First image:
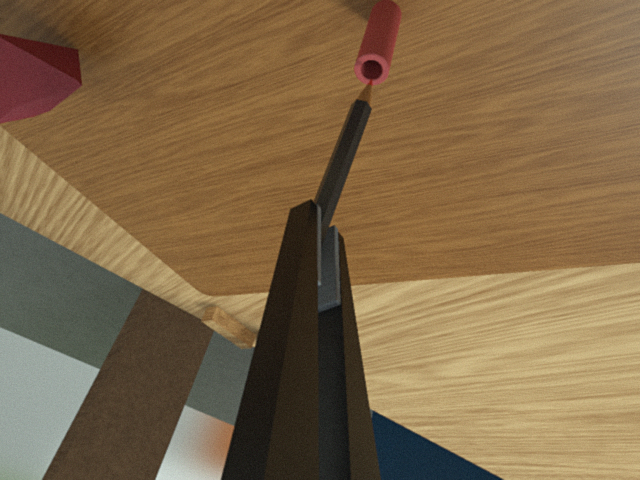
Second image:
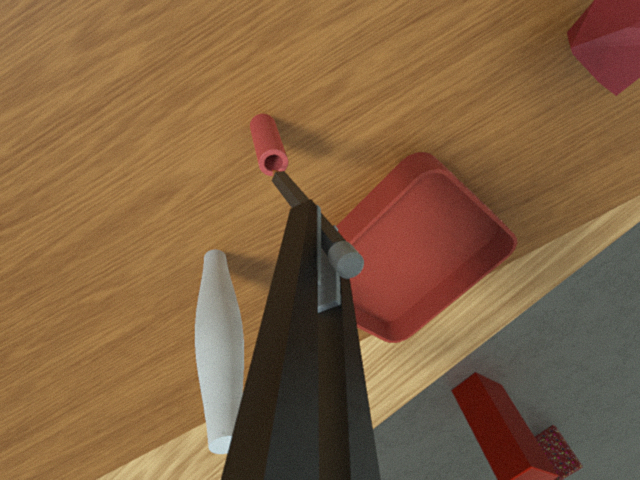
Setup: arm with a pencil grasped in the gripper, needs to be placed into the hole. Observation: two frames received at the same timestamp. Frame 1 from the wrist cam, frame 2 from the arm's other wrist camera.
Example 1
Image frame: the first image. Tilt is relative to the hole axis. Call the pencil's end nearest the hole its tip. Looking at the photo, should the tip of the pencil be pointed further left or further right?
It should be pointed further left.

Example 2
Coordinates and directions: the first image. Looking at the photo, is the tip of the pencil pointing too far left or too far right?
It's pointing too far right.

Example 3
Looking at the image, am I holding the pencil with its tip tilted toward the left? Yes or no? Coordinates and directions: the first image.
No

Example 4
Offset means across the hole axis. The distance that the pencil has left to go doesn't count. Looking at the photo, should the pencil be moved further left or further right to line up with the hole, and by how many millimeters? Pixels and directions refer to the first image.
Further left, 1.1 mm

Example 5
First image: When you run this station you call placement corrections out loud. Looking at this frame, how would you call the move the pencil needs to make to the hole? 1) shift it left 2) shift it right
1

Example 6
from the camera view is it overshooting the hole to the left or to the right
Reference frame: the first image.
to the right

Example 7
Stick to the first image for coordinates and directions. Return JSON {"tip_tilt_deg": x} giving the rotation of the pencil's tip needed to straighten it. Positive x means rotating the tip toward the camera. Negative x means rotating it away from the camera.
{"tip_tilt_deg": -12}
